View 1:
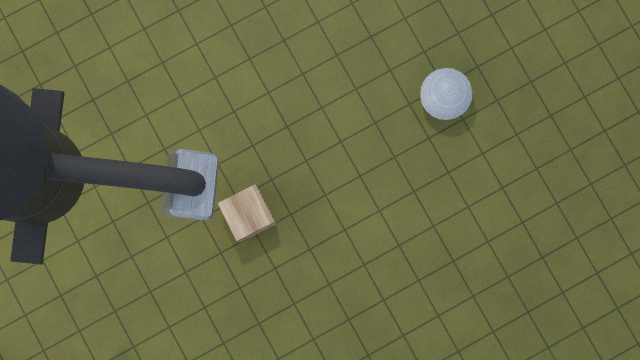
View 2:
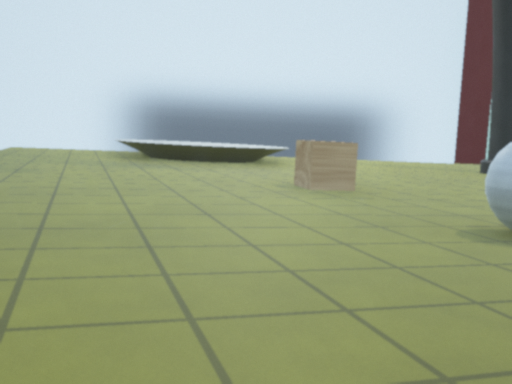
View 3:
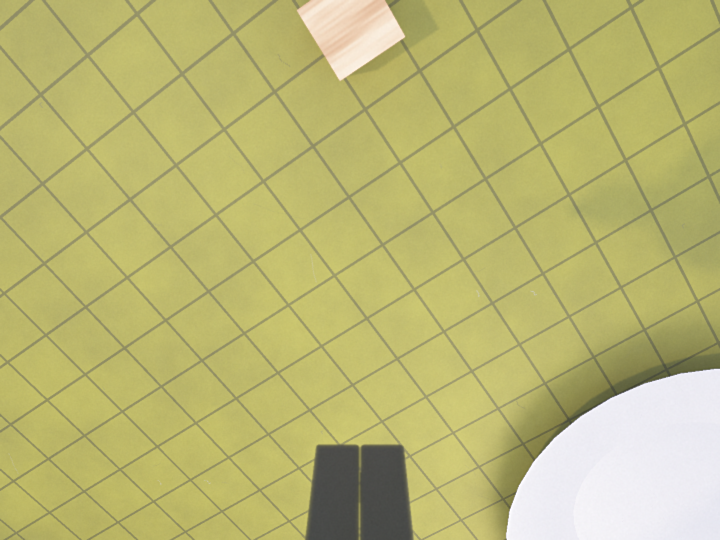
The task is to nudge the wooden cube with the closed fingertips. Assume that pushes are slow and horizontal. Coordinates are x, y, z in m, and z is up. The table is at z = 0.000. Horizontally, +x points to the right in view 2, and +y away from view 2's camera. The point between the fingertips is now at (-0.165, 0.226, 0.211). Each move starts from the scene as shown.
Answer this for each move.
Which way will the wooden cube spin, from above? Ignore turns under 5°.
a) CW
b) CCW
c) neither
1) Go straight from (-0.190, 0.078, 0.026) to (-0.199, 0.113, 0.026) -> a
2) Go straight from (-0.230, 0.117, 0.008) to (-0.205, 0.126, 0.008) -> a
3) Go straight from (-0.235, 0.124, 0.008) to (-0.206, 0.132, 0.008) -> a
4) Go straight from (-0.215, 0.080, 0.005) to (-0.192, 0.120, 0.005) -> c
